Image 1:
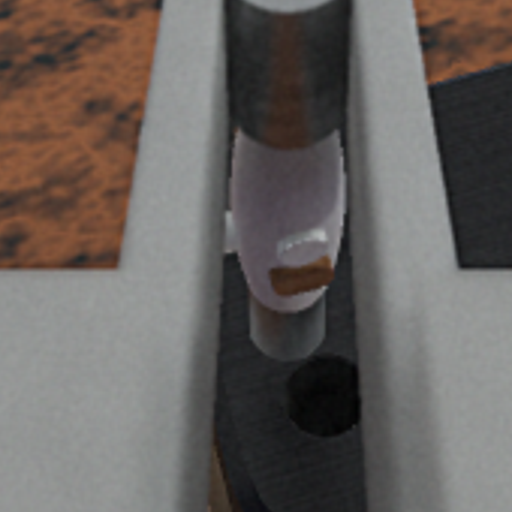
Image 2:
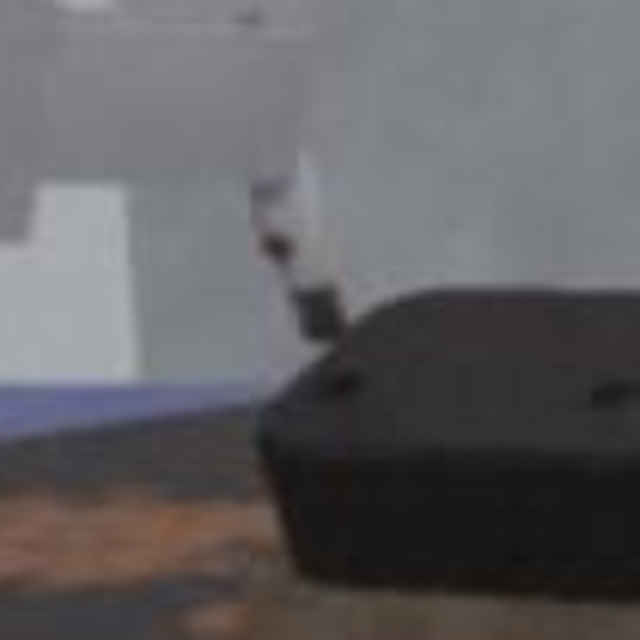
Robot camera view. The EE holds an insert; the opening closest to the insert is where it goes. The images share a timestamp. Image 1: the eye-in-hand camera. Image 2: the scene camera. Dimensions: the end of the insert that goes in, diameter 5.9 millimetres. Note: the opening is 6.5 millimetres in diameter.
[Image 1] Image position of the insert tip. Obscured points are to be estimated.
(287, 326)
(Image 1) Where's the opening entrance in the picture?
(325, 395)
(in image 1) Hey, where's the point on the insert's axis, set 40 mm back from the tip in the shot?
(287, 15)
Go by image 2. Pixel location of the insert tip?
(325, 331)
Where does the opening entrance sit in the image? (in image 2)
(337, 386)
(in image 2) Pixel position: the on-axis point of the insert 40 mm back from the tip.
(241, 49)
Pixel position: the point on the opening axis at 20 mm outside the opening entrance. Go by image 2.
(294, 242)
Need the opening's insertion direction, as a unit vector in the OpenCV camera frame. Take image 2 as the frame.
[0.32, 0.84, 0.44]
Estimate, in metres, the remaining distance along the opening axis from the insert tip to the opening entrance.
0.006 m
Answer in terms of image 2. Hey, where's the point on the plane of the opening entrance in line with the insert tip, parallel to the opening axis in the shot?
(338, 373)
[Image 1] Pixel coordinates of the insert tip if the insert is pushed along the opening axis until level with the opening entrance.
(293, 366)
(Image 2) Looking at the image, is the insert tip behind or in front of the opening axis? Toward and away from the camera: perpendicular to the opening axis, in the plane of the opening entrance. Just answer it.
Behind
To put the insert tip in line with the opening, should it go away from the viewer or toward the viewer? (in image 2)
Toward
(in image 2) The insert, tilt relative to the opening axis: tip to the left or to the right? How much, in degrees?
0°
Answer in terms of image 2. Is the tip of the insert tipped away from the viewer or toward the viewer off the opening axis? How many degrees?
Away, 6°
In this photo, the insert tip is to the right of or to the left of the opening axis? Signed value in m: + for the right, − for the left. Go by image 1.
-0.002
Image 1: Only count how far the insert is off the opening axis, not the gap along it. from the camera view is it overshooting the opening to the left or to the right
to the left
